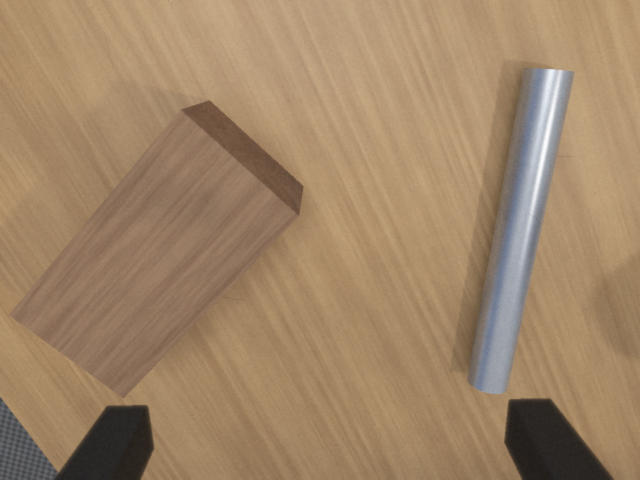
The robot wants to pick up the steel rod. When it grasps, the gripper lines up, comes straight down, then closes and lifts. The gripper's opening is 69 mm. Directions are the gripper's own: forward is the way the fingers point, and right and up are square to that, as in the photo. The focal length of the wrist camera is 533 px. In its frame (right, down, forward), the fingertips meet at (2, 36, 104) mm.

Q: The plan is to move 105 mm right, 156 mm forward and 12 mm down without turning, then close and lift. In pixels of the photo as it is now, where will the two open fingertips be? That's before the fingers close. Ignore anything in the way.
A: (471, 235) and (616, 232)

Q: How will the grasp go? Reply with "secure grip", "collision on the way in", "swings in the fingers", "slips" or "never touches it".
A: secure grip
